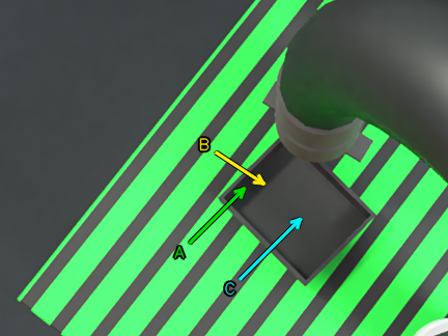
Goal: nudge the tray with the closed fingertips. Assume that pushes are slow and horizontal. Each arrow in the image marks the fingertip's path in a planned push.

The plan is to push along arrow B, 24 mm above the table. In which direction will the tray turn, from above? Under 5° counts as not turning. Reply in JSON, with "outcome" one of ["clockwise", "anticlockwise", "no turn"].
{"outcome": "no turn"}
